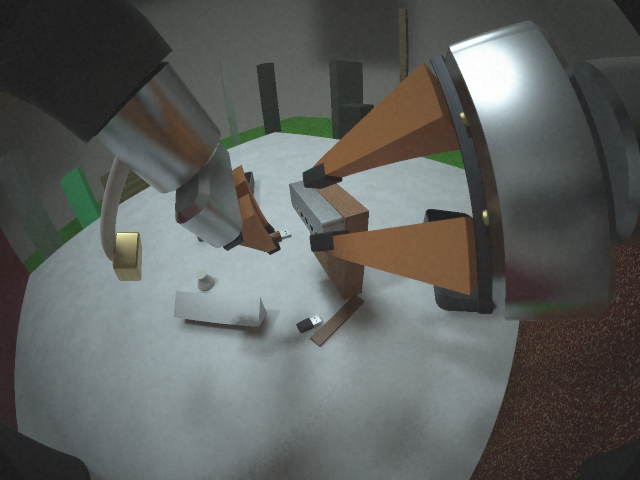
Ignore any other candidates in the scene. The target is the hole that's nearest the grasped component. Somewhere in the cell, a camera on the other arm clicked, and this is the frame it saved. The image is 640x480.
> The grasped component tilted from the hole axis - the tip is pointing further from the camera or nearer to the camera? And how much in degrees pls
Unclear from this view: probably between 29 degrees nearer and 6 degrees further. A closer look or another angle would help.
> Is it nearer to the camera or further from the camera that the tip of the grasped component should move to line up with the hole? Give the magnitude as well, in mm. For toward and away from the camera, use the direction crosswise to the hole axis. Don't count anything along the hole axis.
Hard to tell from this view: somewhere between 11.0 mm nearer and 8.0 mm further. I'd look again from closer, or from another side.
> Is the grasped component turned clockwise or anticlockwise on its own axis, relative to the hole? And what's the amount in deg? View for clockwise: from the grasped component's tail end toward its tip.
Hard to tell from this view: probably between 44 degrees clockwise and 21 degrees anticlockwise. A closer look or another angle would help.
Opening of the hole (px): x=311, y=228
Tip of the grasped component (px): x=290, y=233
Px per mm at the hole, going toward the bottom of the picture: 0.9
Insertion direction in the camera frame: [0.91, -0.30, 0.28]
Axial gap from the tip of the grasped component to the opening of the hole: 25.3 mm
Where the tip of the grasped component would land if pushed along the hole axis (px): x=311, y=226
